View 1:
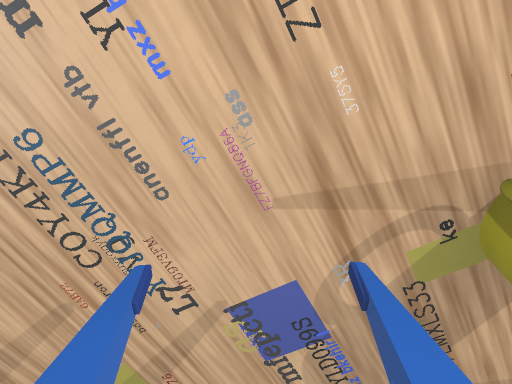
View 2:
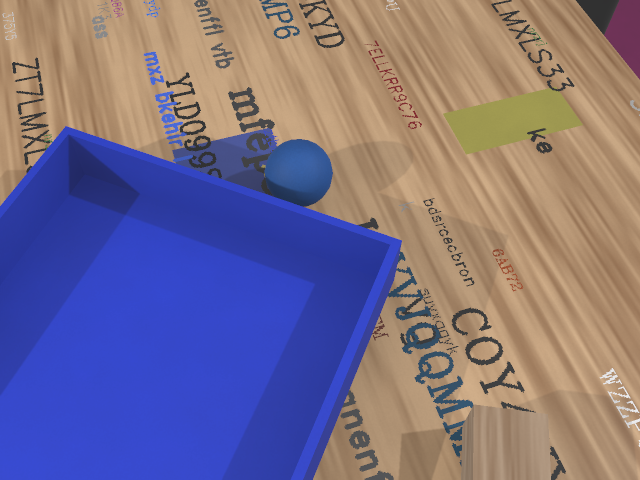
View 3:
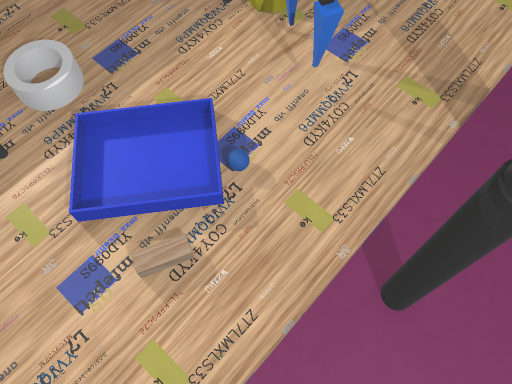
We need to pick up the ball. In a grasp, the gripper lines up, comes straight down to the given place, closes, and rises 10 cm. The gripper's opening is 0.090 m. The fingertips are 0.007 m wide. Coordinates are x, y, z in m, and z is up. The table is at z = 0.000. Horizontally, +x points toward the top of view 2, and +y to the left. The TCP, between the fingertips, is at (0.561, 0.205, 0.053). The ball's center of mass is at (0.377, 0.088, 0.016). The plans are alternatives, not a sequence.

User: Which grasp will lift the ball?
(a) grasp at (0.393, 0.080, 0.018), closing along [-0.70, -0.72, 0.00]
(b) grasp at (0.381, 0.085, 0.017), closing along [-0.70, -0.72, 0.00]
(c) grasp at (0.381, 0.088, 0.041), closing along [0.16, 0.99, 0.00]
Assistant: (b)
